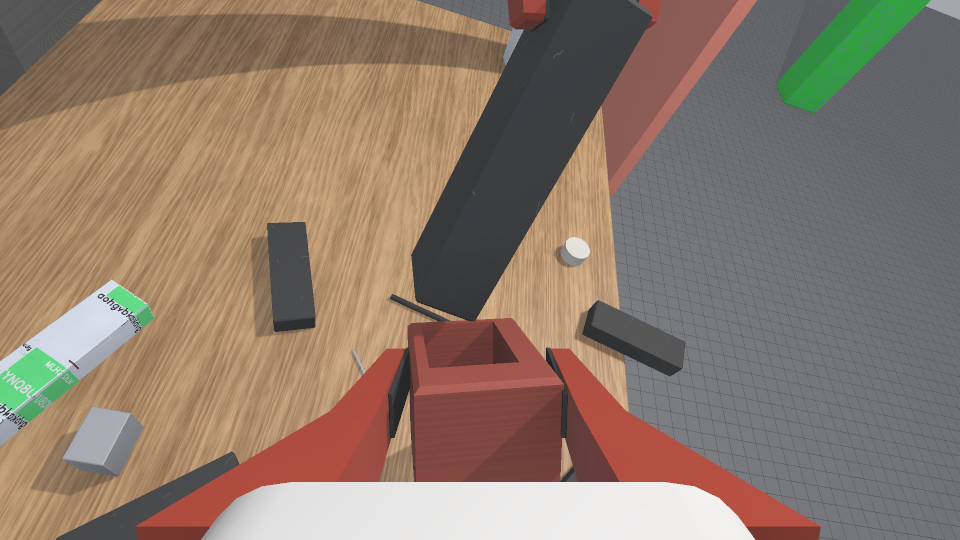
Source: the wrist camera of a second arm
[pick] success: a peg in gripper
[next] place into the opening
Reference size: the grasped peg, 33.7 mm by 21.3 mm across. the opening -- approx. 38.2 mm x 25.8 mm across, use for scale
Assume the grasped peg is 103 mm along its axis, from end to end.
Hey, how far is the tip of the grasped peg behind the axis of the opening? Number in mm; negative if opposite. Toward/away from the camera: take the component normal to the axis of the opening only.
19.7
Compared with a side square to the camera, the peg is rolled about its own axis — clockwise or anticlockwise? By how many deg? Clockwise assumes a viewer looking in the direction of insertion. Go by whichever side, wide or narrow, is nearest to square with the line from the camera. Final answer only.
17.9° anticlockwise
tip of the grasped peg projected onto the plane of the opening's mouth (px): [440, 322]
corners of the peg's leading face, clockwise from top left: [412, 259], [457, 277], [469, 321], [417, 302]
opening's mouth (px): [465, 341]
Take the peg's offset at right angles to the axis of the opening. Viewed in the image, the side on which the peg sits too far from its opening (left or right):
Left
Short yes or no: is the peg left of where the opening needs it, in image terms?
Yes
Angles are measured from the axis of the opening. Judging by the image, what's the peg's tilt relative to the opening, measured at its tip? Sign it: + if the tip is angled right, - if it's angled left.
-26.9°
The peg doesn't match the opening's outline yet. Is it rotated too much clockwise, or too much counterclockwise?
It's rotated too much counterclockwise.
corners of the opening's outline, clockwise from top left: [421, 325], [493, 321], [519, 362], [429, 368]
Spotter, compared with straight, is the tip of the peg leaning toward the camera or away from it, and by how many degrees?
Away from the camera, 11.7°
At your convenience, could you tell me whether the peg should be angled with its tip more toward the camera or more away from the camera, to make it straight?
Toward
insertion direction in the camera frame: [0.00, 0.98, 0.21]
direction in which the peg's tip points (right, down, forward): [-0.46, 0.82, 0.34]
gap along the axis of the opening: 12.6 mm
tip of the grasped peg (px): [439, 288]
